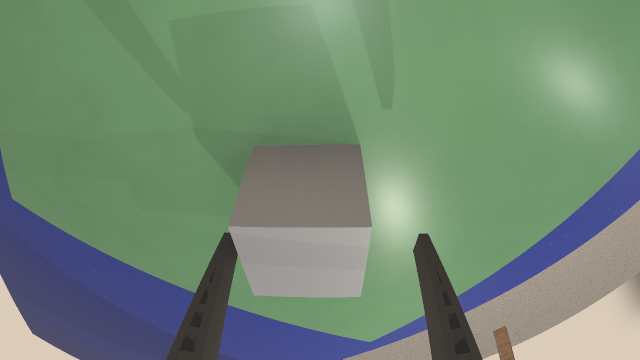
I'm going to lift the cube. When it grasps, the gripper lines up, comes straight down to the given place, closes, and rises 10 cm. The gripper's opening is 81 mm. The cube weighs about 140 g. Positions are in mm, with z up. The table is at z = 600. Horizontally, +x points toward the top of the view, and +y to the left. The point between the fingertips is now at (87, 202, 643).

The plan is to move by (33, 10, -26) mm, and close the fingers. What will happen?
The fingers miss it, and close on air.

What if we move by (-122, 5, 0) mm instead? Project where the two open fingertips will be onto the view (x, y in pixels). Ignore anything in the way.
(264, 337) and (370, 339)

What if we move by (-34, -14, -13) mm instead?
(276, 261) and (420, 260)
